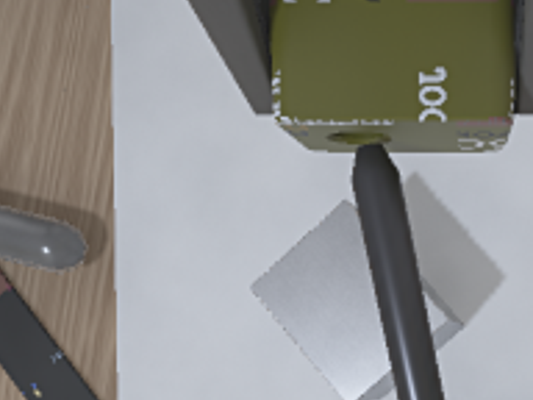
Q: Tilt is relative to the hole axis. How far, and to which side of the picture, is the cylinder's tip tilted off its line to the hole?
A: 11° to the left

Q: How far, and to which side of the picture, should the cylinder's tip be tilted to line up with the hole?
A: 11° to the right

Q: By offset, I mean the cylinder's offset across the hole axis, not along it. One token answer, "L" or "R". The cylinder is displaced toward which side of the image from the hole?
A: R
